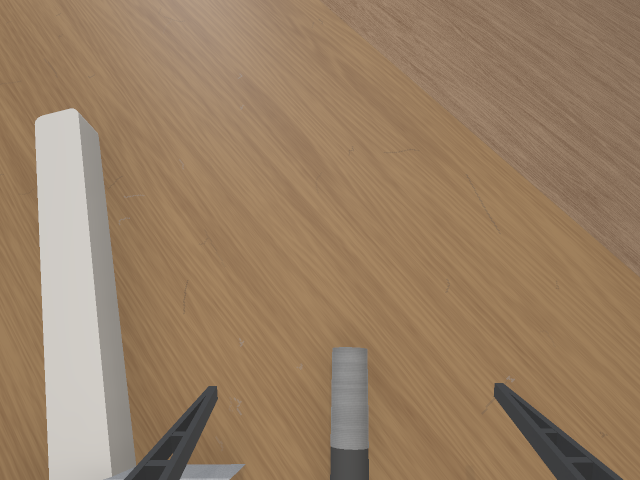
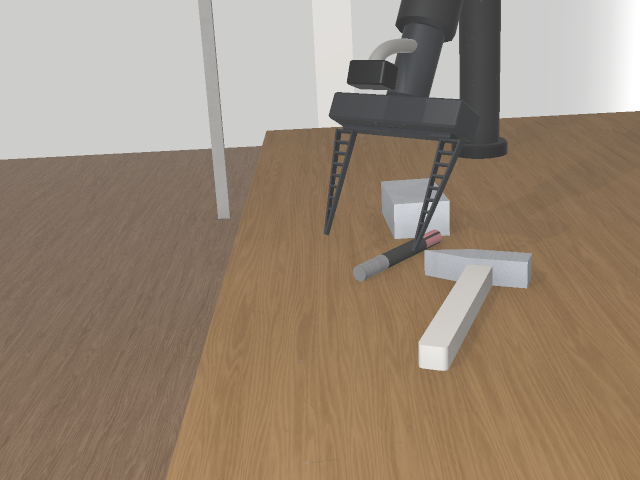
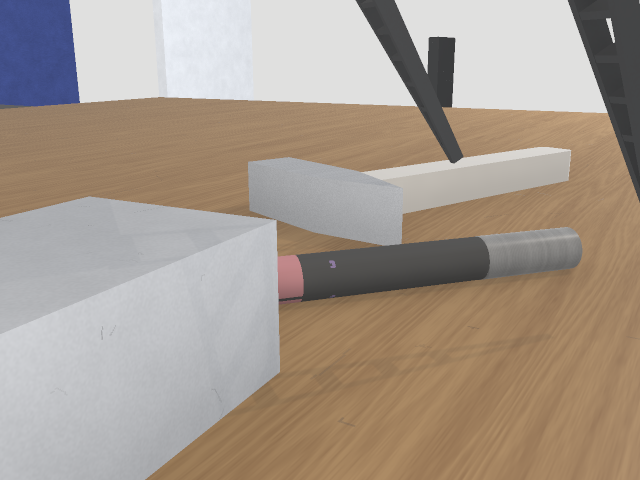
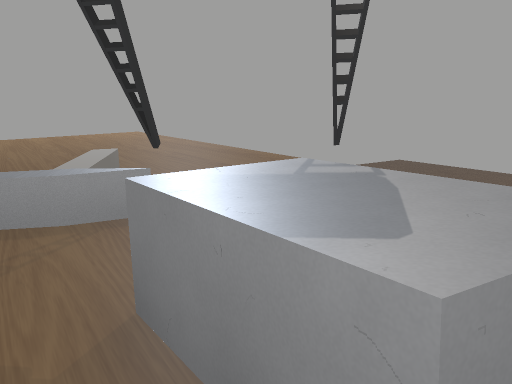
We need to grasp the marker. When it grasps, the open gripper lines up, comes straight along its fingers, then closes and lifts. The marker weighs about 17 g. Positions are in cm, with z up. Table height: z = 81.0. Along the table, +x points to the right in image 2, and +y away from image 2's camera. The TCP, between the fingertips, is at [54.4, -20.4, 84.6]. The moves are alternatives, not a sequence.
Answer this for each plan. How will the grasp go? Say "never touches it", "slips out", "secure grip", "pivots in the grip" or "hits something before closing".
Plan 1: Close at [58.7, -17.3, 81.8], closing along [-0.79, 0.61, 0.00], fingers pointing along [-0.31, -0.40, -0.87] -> secure grip
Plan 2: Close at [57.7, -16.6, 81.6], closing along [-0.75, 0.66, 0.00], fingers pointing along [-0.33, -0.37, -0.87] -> secure grip
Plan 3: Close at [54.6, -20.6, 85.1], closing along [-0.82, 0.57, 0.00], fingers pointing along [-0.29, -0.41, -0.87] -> never touches it
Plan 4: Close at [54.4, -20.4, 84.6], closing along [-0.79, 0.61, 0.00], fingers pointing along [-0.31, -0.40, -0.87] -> never touches it
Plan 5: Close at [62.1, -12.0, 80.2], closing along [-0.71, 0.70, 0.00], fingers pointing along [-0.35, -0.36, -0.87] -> hits something before closing
